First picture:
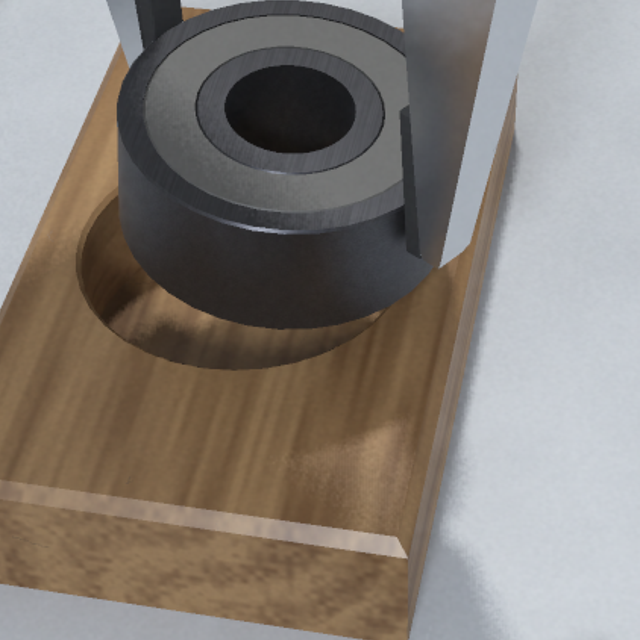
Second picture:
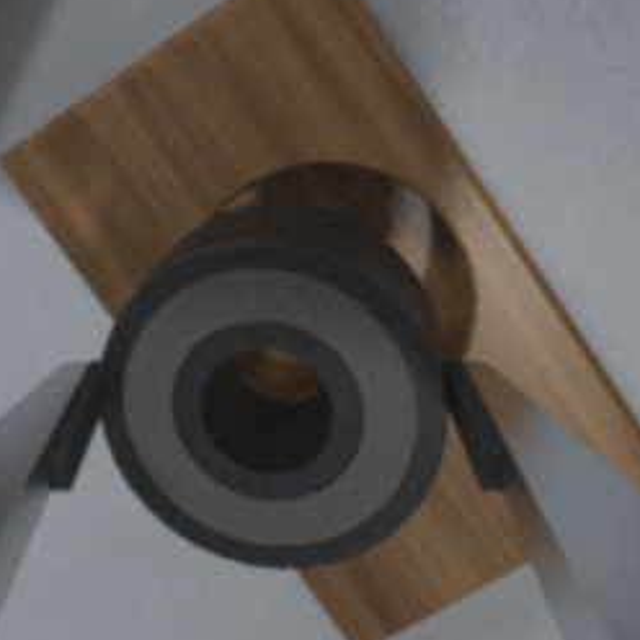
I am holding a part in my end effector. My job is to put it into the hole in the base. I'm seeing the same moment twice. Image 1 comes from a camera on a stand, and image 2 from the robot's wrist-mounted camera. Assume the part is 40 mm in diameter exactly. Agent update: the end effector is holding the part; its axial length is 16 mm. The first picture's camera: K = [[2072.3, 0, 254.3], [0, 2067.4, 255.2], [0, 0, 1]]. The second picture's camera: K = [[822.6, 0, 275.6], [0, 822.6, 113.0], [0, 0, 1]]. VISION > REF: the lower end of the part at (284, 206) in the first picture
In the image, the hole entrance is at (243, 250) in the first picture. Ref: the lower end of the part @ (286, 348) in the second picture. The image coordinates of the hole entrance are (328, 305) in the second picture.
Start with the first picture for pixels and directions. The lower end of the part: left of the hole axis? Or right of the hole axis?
right
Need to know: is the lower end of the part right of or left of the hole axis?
right
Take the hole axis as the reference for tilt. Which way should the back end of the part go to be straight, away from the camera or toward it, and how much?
Away from the camera, 4 degrees.
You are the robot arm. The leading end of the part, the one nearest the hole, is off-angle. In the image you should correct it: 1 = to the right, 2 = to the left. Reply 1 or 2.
1
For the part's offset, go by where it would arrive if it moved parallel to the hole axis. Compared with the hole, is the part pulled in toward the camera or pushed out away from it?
Pulled in
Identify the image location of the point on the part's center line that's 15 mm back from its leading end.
(289, 114)
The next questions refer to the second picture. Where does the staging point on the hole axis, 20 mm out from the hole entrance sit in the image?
(329, 372)
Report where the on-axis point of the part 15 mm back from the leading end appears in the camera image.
(267, 408)
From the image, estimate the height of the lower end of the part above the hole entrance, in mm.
9.3 mm
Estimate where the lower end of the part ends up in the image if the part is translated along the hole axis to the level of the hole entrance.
(289, 319)
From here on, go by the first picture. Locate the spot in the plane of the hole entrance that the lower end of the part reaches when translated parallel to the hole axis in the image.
(286, 262)
